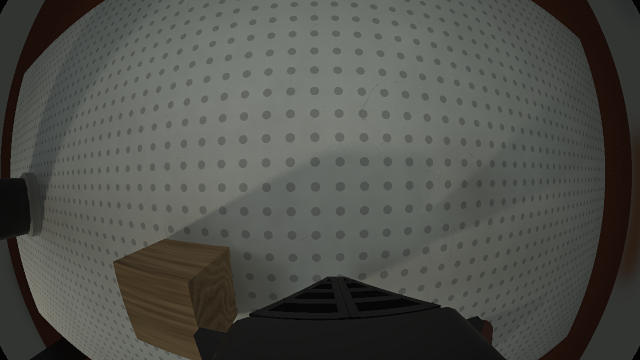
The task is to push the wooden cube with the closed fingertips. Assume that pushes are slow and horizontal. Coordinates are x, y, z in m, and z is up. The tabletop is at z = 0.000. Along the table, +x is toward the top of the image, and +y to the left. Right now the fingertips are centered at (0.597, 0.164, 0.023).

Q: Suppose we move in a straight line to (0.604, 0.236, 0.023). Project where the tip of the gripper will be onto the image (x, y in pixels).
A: (202, 269)

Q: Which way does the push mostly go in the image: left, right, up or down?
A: left

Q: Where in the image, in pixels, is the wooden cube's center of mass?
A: (180, 295)

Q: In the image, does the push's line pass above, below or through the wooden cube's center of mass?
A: Above it

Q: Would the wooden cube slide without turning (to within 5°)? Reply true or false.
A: false

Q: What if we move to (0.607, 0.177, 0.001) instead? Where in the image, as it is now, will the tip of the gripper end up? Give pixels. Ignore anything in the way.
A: (309, 257)
